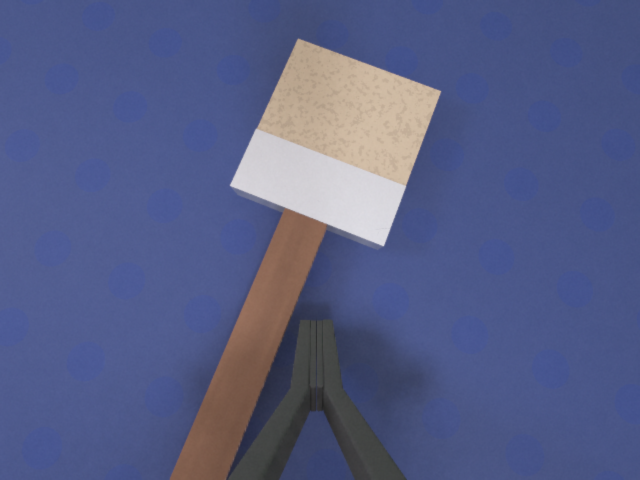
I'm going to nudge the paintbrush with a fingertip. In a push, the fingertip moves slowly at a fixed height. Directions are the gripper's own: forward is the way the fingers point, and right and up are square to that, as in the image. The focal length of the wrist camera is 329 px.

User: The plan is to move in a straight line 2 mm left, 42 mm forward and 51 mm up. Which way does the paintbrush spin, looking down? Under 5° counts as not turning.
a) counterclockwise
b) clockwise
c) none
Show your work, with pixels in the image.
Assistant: The push goes from [316, 332] to [310, 170].
In the image, it goes mostly up.
The center of mass is at [310, 209].
The push's line passes through the center of mass.
Pushing up, through the center of mass, slides it with almost no turn.
Answer: c
